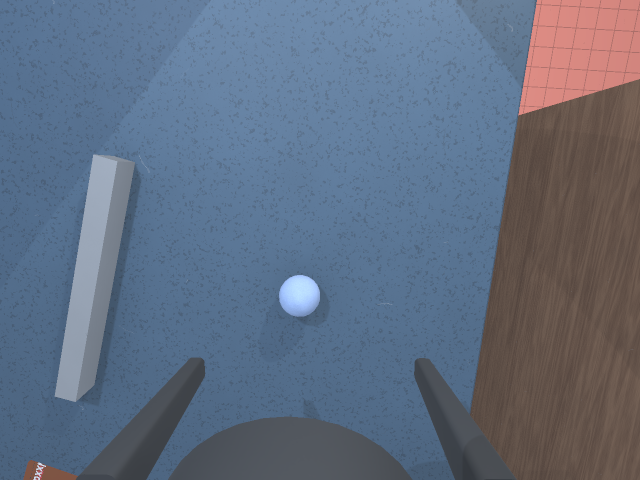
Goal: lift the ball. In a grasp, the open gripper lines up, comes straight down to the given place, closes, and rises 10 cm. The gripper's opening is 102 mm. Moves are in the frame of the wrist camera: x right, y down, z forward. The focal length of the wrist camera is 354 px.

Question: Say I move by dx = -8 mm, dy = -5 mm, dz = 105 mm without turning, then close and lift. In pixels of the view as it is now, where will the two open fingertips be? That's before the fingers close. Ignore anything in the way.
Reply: [238, 312] and [368, 312]

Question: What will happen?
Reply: It slips out of the fingers as they lift.

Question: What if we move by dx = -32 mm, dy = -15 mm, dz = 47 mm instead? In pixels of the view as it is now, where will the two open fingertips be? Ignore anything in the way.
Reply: [177, 316] and [342, 316]
